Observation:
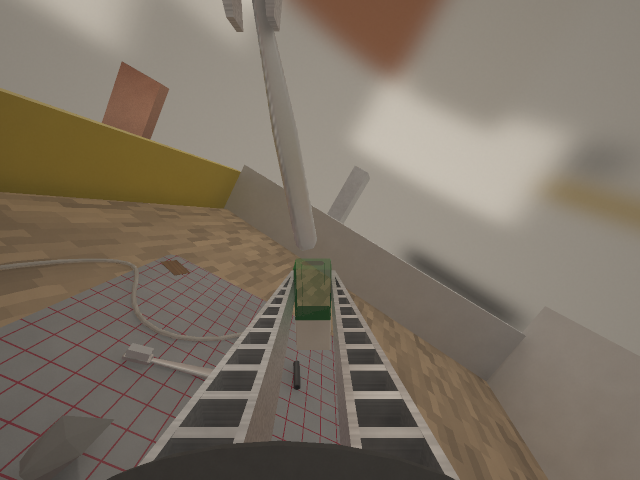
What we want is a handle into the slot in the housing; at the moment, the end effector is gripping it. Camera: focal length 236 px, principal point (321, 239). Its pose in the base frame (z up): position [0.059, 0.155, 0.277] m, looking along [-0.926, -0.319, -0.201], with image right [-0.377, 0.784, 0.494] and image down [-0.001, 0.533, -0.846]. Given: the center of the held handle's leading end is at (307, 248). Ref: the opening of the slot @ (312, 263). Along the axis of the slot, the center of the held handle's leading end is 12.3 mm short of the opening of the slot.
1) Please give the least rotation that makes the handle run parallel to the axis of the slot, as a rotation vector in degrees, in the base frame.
[-9, -3, 2]
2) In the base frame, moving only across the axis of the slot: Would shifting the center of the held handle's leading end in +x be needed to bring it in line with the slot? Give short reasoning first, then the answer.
Move right ≈ 2.9 mm, along [-0.42, 0.76, 0.50]
Move away from the camera ≈ 7.5 mm, along [-0.86, -0.51, 0.05]
x: 2.9 × -0.42 + 7.5 × -0.86 = -7.7 mm
Answer: no
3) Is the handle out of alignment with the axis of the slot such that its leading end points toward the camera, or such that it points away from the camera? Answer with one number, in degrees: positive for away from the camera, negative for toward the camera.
-2
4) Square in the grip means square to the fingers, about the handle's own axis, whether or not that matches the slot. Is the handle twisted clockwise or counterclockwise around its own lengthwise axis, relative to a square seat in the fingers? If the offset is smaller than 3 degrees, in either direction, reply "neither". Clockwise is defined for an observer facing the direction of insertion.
counterclockwise
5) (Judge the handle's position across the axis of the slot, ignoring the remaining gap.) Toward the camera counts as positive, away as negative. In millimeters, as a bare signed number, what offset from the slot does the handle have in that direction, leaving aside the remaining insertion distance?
7.5
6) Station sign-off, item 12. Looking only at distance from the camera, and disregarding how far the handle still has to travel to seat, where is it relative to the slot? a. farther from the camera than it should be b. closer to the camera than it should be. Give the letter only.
b
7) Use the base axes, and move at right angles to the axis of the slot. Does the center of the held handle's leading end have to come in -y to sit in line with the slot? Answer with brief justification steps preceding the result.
Move right ≈ 2.9 mm, along [-0.42, 0.76, 0.50]
Move away from the camera ≈ 7.5 mm, along [-0.86, -0.51, 0.05]
y: 2.9 × 0.76 + 7.5 × -0.51 = -1.6 mm
Answer: yes
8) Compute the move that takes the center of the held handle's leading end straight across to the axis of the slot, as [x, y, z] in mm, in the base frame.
[-7.7, -1.6, 1.8]
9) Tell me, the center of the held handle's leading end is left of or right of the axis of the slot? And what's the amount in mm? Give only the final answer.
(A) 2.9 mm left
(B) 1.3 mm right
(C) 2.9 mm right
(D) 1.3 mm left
A
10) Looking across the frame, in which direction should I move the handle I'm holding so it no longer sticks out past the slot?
To the right.
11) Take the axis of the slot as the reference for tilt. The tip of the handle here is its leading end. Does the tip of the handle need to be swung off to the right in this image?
No.
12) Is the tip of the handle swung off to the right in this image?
Yes.
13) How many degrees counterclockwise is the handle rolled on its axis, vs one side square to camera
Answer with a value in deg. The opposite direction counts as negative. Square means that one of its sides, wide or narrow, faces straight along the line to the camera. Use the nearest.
13
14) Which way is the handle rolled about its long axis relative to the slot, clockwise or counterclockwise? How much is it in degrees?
counterclockwise, 19 degrees
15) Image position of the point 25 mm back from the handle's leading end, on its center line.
(299, 205)
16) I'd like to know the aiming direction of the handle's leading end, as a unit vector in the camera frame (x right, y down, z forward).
[0.17, 0.95, 0.27]
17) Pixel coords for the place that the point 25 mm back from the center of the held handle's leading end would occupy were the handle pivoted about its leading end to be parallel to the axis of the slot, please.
(306, 205)
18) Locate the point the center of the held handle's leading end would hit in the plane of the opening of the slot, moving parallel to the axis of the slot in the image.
(308, 268)
